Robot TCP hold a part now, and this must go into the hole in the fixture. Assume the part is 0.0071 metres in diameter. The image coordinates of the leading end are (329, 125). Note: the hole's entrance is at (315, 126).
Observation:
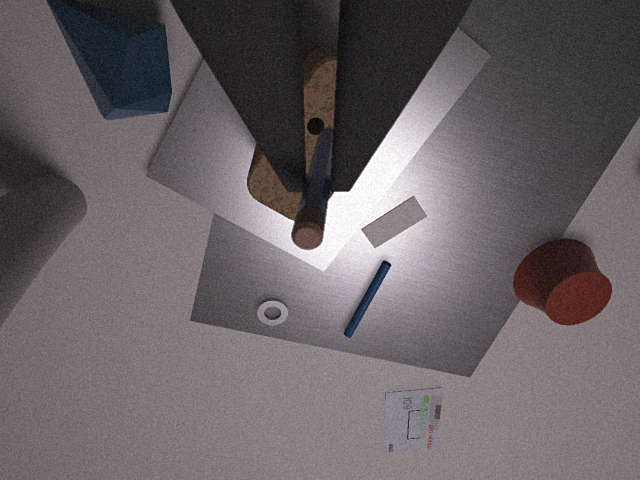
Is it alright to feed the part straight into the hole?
No. Tilt the part's tail end 7.7° right, pivoting on its leading end. Shift the part 4.1 mm left and 7.4 mm down in the image. Then slide it straight in.
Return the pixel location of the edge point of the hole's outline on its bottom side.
(315, 135)
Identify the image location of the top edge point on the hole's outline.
(315, 117)
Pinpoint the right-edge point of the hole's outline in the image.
(324, 126)
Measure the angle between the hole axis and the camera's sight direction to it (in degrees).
13.6°
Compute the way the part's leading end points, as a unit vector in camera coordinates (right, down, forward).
[0.07, -0.49, 0.87]
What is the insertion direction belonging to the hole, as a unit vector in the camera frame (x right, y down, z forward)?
[-0.06, -0.47, 0.88]
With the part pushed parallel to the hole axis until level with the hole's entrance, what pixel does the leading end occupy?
(324, 110)
